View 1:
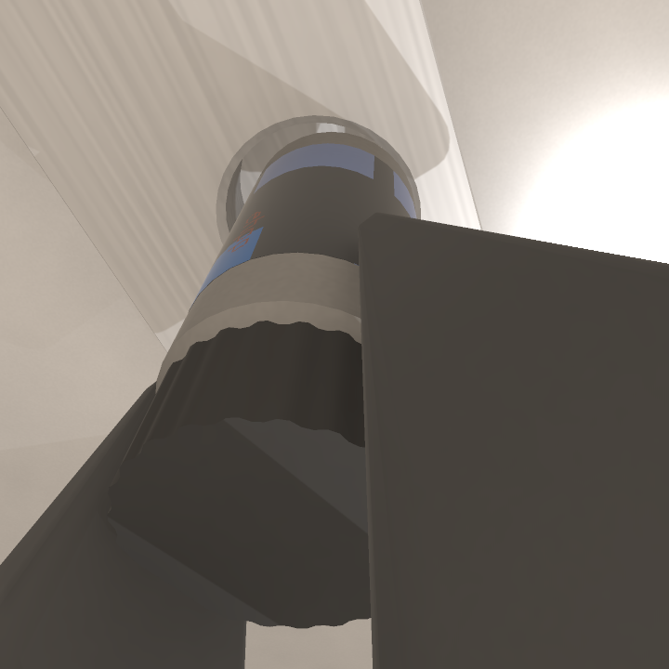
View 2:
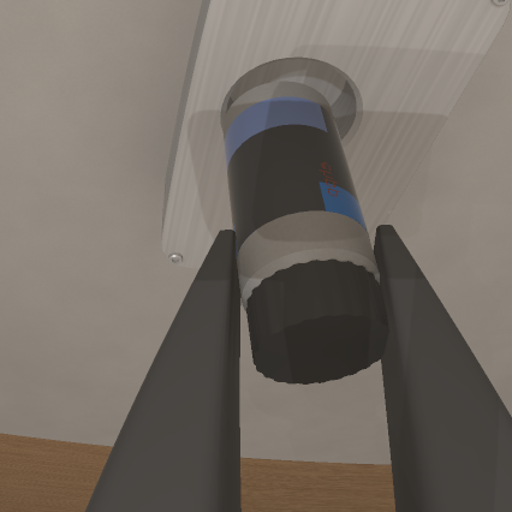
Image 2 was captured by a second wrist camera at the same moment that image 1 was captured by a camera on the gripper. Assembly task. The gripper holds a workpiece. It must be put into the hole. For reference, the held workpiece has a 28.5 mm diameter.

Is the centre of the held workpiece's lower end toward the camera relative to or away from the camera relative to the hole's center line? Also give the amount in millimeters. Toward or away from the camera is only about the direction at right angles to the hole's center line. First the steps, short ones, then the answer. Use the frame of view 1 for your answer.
View 1: leading end at (334, 209), hole at (318, 221)
View 2: leading end at (277, 120), hole at (292, 117)
Let g be the gap along the axis, d the offset away from view 1's camera, and s the offset to the right in view 1
s ≈ 2.7 mm
In view 1 it looks -2.4 mm out along the axis: 0.39 g + 0.92 d - 0.03 s = -2.4
In view 2 it looks 0.4 mm out along the axis: 0.62 g - 0.52 d - 0.59 s = 0.4
Solving: g = 0.8 mm, d = -2.9 mm
=> 2.9 mm toward

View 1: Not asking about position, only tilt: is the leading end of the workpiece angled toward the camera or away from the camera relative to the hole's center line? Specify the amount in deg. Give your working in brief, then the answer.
Leading end at (334, 209)
50 mm back along its center line: (300, 391)
If it were straight, that would be at (326, 386)
The difference has a component of 7.4 px away from the camera
At about 7.21 px/mm, that's 7.4 / 7.21 = 1.0 mm
Its tail end leans asin(1.0 / 50) = 1° that way, so its leading end points toward the camera
=> 1° toward

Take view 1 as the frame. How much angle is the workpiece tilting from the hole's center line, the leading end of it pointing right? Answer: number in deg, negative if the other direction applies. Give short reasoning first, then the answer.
Leading end at (334, 209)
50 mm back along its center line: (300, 391)
If it were straight, that would be at (326, 386)
The difference has a component of 25.6 px left
At about 9.32 px/mm, that's 25.6 / 9.32 = 2.7 mm
Its tail end leans asin(2.7 / 50) = 3° that way, so its leading end points right
=> 3
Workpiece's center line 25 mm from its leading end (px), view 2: (290, 188)
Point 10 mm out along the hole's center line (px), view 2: (295, 141)
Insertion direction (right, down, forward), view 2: [-0.14, -0.84, 0.52]
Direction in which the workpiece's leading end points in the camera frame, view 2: [-0.19, -0.85, 0.49]
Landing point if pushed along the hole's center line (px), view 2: (277, 118)
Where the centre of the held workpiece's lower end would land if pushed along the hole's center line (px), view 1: (334, 208)
